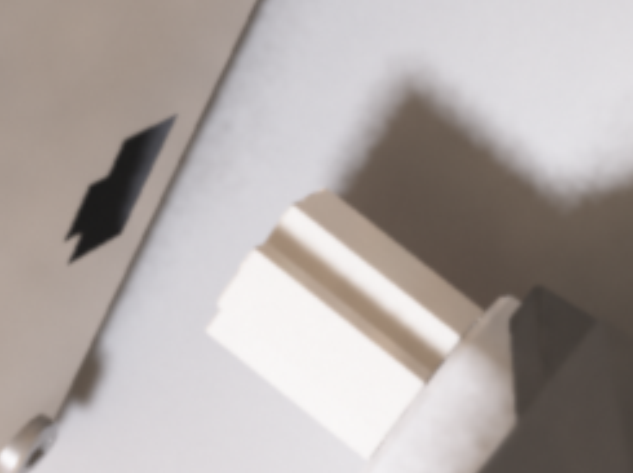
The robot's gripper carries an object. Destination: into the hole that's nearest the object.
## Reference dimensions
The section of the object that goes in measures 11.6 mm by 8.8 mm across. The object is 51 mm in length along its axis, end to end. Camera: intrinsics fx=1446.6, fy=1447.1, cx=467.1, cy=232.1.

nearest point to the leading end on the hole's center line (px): (252,285)
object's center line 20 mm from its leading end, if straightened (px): (490,423)
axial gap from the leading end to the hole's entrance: 0.0122 m
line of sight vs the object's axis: 80 deg
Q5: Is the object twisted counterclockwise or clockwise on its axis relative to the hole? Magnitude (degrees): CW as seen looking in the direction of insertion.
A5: clockwise, 10 deg
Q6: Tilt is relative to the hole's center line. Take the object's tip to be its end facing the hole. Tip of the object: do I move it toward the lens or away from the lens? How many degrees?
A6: Away from the lens, 3°
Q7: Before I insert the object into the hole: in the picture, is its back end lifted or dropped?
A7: Dropped
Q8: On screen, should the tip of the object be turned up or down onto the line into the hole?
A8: down
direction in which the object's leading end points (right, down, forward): [-0.79, -0.61, 0.08]
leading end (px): (264,256)
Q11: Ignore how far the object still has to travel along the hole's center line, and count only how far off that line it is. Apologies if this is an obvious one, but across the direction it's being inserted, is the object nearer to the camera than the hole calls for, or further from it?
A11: nearer
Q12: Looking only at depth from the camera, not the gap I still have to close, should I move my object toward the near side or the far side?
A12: Toward the far side.
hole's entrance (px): (122,189)
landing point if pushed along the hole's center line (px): (131,158)
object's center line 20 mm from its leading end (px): (484,431)
